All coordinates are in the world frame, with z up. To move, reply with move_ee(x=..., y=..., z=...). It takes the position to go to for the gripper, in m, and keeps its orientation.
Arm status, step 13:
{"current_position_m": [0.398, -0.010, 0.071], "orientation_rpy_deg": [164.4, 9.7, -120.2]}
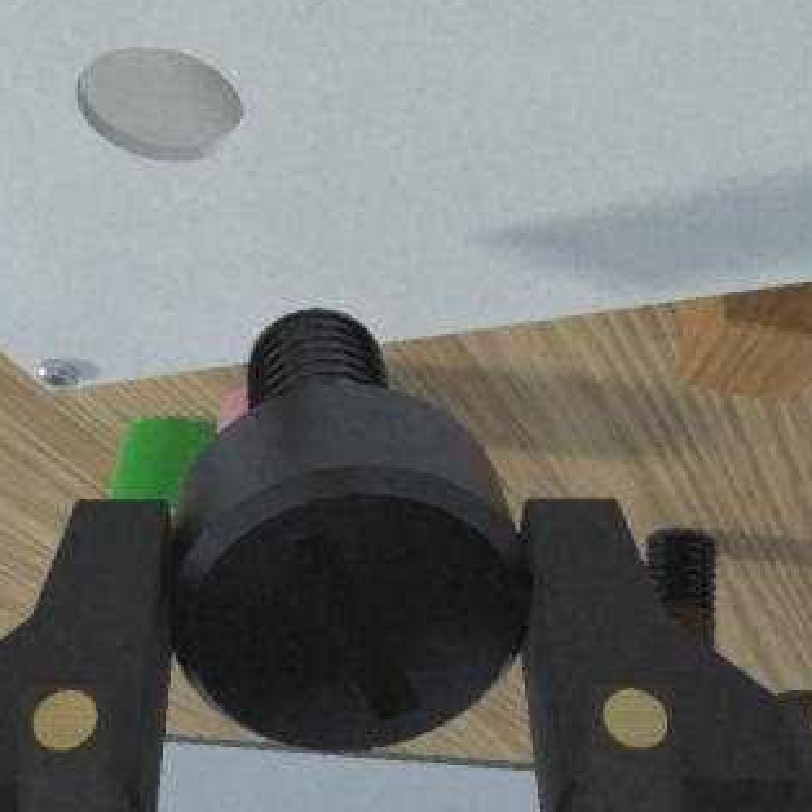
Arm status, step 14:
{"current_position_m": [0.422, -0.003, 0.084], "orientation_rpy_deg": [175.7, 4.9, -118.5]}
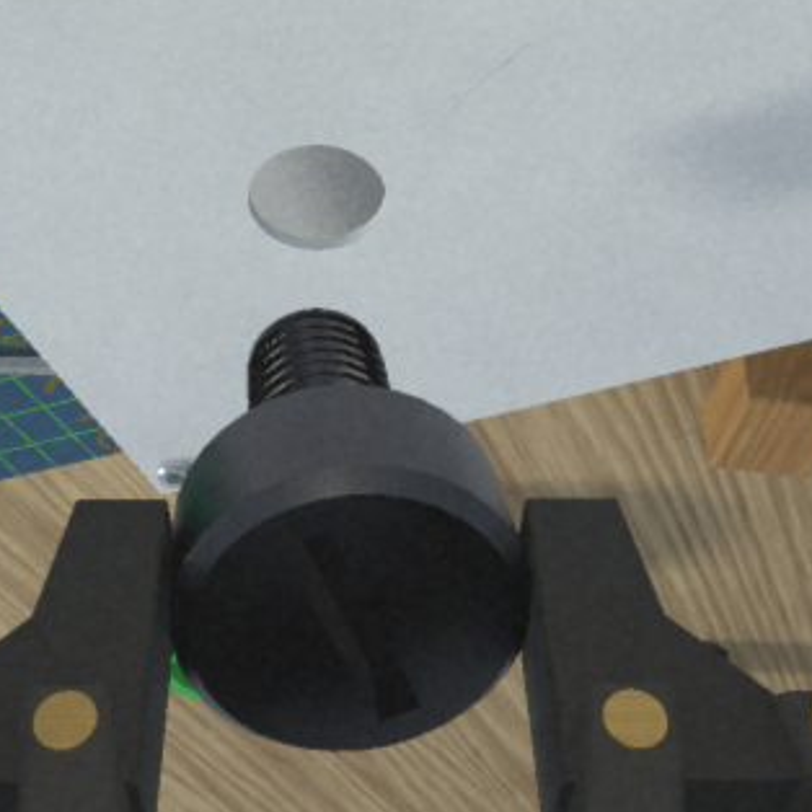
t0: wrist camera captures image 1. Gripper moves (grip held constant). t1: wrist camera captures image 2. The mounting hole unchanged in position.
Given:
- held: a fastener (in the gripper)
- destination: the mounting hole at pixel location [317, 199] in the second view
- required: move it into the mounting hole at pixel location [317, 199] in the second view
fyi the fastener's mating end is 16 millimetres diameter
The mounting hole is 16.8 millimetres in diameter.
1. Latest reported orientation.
[175.7, 4.9, -118.5]

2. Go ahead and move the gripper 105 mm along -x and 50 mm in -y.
move_ee(x=0.317, y=-0.053, z=0.084)

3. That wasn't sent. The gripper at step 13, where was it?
[0.398, -0.010, 0.071]
